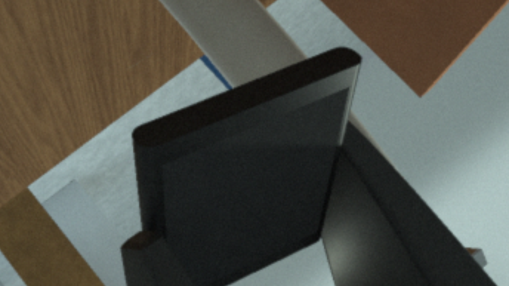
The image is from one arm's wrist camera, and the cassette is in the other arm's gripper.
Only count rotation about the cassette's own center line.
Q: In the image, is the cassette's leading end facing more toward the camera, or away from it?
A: toward
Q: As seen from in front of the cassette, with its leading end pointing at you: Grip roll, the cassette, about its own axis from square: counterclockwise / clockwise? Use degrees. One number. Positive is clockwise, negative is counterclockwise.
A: 13
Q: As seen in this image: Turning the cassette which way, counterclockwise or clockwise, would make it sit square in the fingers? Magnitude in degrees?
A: counterclockwise, 13 degrees
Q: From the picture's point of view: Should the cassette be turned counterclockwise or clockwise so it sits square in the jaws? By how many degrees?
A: counterclockwise, 13 degrees
